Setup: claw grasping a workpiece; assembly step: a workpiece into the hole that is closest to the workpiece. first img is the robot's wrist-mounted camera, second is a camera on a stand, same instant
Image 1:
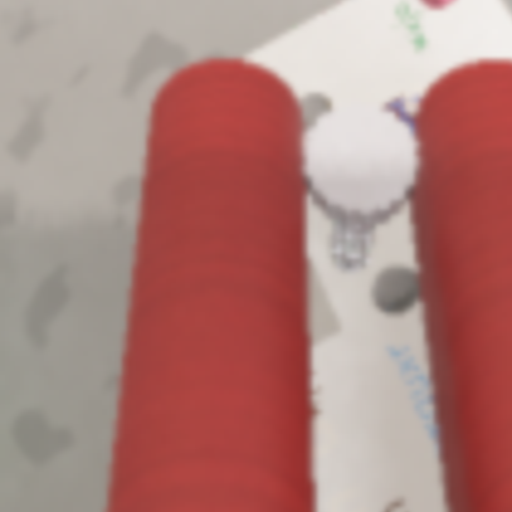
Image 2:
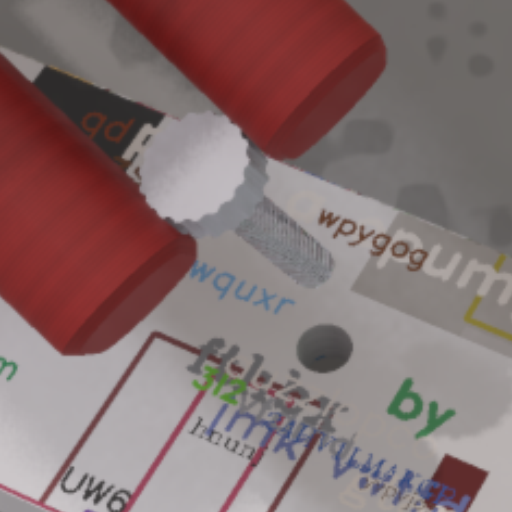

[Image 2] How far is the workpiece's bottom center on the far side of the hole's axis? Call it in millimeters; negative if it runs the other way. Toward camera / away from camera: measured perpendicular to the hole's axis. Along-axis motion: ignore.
2
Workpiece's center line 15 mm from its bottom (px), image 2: (236, 202)
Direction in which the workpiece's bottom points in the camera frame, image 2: [0.29, 0.36, 0.89]
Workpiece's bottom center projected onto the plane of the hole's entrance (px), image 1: (385, 302)
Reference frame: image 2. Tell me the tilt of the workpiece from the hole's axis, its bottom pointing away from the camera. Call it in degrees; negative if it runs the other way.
5
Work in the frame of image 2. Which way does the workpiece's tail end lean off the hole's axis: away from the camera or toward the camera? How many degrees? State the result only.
5° toward
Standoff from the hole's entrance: 11 mm
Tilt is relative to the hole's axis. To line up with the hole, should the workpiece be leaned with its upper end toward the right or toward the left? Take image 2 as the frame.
Its upper end should be leaned toward the right.
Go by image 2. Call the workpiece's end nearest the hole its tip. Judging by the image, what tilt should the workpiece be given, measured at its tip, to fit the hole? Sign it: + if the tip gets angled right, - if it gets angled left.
-20°
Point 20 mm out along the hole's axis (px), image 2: (301, 231)
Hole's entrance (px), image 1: (395, 289)
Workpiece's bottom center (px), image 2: (314, 268)
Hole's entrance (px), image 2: (324, 348)
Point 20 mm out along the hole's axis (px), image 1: (332, 198)
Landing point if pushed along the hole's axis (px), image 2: (326, 333)
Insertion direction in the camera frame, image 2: [-0.03, 0.52, 0.86]
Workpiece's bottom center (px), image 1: (349, 252)
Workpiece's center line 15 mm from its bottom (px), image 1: (356, 191)
